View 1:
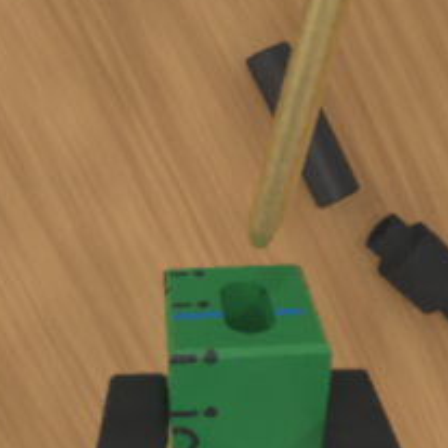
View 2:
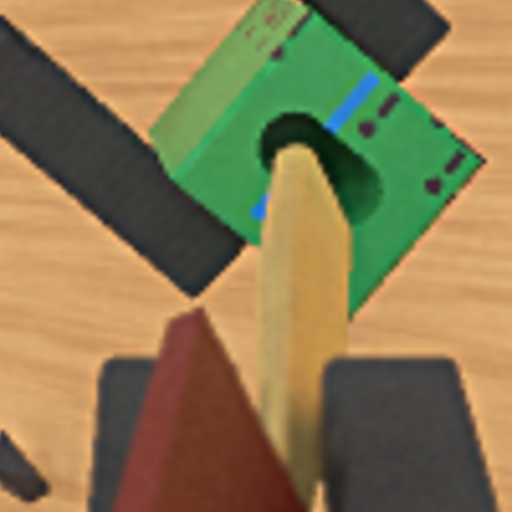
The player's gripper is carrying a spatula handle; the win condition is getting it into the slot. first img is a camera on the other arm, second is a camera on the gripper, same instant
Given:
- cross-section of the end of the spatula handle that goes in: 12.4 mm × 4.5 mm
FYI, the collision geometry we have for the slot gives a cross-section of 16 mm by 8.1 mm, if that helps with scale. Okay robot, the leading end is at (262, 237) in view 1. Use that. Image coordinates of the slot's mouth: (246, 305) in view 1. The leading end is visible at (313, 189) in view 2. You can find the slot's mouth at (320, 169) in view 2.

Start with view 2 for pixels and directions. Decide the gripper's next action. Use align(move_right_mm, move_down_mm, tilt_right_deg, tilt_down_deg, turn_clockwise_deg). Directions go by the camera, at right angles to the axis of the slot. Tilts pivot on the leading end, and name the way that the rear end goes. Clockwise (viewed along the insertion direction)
align(3.0, 0.2, 10, -7, -24)

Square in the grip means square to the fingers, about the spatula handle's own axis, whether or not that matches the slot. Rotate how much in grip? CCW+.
-26°

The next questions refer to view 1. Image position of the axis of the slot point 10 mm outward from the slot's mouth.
(248, 250)

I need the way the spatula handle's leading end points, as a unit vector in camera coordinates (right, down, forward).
[-0.19, 0.75, 0.64]

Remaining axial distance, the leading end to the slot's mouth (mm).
13.3 mm

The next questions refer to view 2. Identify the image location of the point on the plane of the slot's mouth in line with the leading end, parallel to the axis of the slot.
(294, 168)

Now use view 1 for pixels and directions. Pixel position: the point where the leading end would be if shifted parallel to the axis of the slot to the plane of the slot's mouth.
(259, 313)

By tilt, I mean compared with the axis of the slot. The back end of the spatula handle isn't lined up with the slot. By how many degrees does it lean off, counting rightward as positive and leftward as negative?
+12°

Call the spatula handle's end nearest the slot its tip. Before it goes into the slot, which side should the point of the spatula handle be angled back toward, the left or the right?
It should be angled back toward the right.
